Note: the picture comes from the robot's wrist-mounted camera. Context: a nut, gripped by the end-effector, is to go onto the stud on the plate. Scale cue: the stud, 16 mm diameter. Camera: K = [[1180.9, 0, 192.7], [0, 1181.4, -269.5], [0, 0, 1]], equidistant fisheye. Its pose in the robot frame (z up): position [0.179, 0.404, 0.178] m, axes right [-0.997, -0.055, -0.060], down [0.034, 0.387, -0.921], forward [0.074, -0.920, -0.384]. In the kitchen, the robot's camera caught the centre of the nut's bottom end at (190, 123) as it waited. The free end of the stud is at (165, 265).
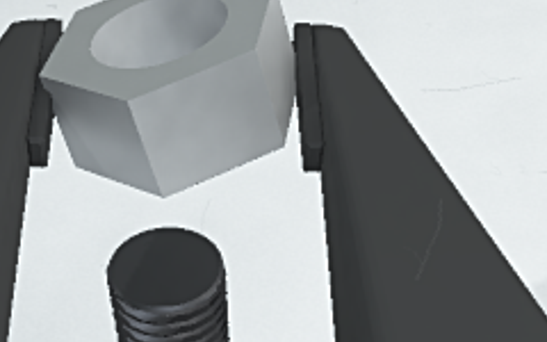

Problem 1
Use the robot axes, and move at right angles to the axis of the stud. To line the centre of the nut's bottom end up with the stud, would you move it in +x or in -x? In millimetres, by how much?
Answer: +x, 4.7 mm
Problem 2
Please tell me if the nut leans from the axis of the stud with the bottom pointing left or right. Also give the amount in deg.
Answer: Right, 11°
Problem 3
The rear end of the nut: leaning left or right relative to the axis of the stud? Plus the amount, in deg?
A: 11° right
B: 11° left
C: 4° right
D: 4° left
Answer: B
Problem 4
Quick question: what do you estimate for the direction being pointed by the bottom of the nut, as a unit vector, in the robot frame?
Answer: [-0.22, 0.13, -0.97]
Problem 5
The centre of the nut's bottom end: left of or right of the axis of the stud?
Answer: Right
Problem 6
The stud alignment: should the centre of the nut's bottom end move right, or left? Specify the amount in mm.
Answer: Left, 4.9 mm
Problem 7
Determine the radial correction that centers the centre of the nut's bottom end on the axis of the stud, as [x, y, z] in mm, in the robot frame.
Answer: [4.7, 2.0, 0.0]
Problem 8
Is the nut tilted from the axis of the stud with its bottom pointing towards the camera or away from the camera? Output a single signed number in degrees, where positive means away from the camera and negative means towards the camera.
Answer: -9
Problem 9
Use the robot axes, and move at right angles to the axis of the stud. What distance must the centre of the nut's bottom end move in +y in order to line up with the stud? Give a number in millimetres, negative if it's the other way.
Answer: 2.0
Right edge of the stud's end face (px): (220, 260)
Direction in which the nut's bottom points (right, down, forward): [0.27, 0.93, 0.24]
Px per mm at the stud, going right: 7.6
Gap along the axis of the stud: 24.1 mm
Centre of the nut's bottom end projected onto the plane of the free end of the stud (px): (201, 255)
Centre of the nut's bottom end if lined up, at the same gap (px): (150, 134)
